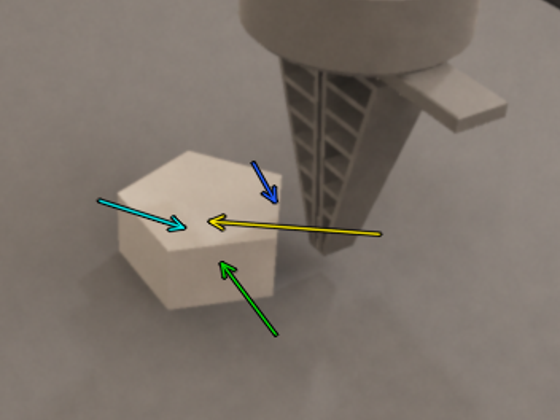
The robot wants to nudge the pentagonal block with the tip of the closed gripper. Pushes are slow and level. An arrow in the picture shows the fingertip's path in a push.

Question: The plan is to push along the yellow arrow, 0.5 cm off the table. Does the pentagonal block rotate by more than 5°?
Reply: Yes
